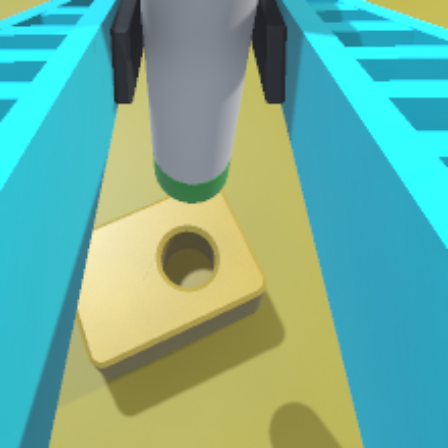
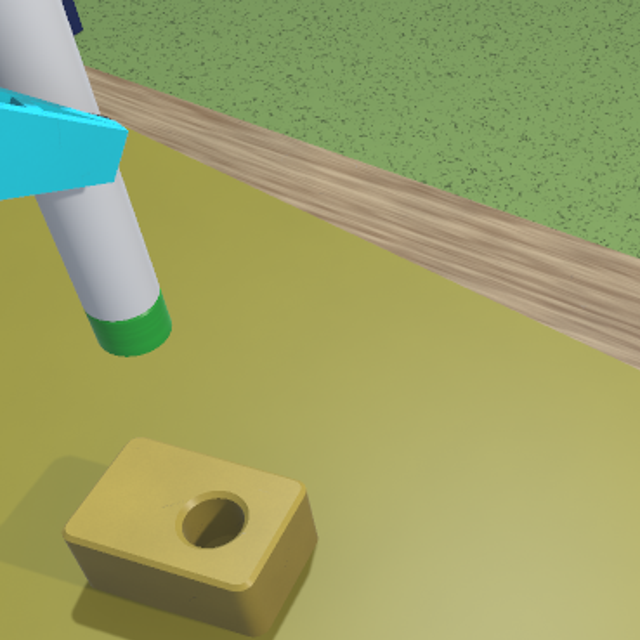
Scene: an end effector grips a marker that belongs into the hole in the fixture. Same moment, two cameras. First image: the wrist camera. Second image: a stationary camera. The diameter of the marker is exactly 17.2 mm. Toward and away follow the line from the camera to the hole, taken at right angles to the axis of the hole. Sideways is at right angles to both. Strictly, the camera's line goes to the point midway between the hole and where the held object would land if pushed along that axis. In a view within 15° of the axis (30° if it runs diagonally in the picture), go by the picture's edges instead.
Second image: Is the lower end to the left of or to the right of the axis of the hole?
Left
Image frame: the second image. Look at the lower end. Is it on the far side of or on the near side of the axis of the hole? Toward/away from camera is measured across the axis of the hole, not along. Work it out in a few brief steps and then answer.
The second image: lower end at [135, 332], hole at [212, 519]
The first image: lower end at [191, 168], hole at [187, 257]
Let g be the gap along the axis, d the offset away from the second image's camera, and s the offset to the right in the second image
s ≈ -1.4 mm
In the second image it looks 48.3 mm out along the axis: 0.61 g + 0.79 d = 48.3
In the first image it looks 2.4 mm across the axis (right is positive): -0.9 d + 0.43 s = 2.4
Solving: g = 83.5 mm, d = -3.3 mm
So: Near side
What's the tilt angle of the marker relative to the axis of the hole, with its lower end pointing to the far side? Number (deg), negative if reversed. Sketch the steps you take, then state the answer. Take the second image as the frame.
If it were straight, the marker would be seen about 48° from end-on
It's seen about 46° from end-on
Its tail end leans 48 - 46 = 2° to the near side, so its lower end points to the far side
So: 2
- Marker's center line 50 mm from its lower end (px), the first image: [195, 55]
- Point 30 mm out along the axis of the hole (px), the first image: [185, 229]
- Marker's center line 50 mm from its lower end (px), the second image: [69, 163]
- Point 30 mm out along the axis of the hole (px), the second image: [189, 458]
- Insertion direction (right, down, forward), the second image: [-0.04, 0.65, 0.76]
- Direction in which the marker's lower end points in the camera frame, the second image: [-0.05, 0.62, 0.78]
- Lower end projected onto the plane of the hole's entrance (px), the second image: [210, 529]
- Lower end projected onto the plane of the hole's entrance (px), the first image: [195, 265]
